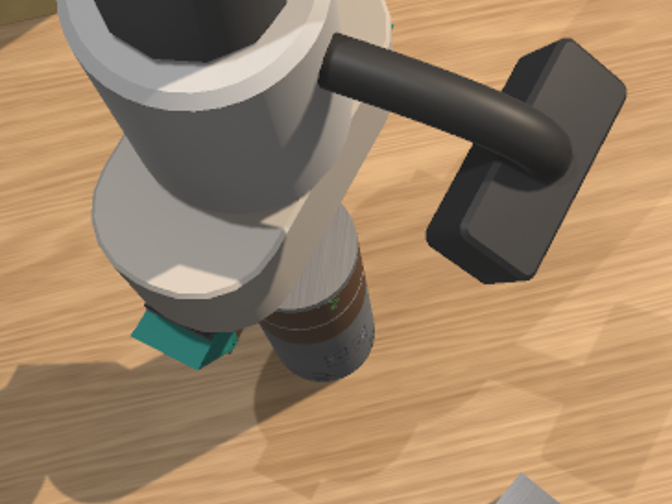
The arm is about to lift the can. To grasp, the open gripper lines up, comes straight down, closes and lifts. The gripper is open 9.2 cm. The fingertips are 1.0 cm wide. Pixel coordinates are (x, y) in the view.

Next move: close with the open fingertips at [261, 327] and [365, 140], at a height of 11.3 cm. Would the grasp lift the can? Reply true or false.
true
